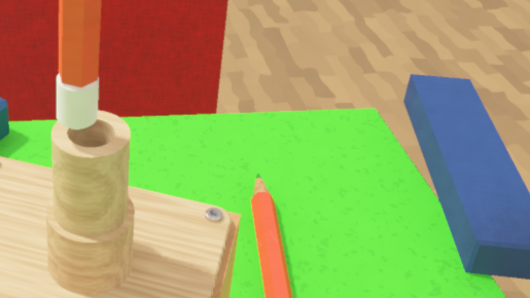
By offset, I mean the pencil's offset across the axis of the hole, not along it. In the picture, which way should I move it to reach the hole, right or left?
right
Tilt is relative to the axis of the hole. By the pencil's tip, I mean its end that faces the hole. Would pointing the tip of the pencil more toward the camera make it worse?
No
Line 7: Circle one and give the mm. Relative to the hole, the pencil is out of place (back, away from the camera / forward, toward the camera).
Forward, toward the camera, 2 mm
